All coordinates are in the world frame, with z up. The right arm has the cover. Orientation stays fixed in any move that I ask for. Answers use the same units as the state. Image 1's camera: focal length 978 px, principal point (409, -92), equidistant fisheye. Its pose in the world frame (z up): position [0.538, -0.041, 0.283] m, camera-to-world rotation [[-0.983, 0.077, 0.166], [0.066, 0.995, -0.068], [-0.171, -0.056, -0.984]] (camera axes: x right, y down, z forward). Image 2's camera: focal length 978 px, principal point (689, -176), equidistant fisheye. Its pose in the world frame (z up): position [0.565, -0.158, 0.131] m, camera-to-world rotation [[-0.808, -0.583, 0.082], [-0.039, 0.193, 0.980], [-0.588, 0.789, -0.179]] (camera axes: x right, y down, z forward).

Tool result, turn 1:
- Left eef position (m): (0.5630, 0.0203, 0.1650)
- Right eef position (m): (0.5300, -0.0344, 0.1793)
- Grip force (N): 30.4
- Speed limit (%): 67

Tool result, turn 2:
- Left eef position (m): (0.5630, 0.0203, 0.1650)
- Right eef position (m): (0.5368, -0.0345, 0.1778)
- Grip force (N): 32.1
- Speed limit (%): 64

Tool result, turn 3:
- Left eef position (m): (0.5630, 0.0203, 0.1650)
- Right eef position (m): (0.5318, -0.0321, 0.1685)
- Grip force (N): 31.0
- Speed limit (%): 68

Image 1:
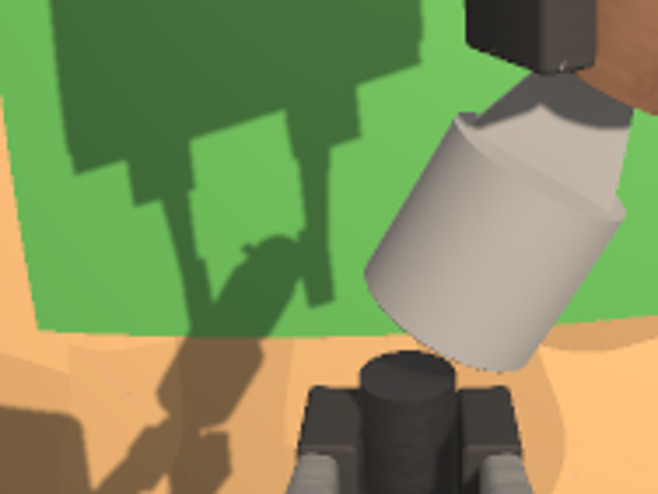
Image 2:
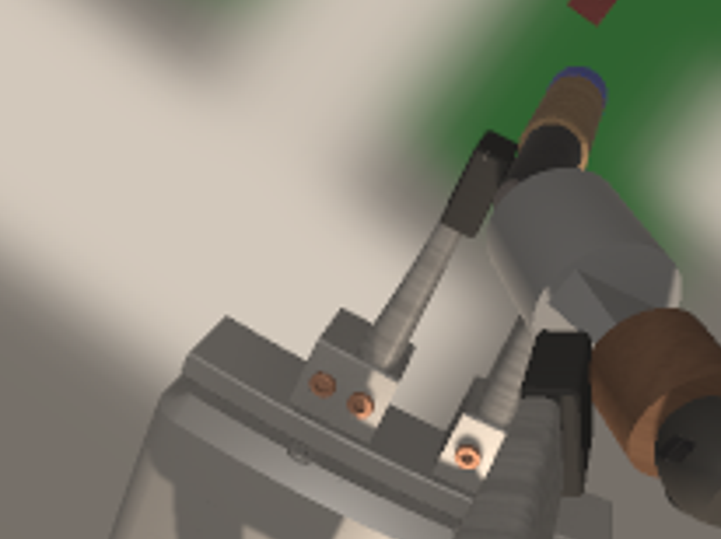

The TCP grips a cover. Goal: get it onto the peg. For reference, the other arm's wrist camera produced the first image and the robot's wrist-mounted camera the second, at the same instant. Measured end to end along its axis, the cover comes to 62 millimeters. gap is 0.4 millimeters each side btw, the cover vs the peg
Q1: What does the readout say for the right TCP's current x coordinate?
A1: 0.5318
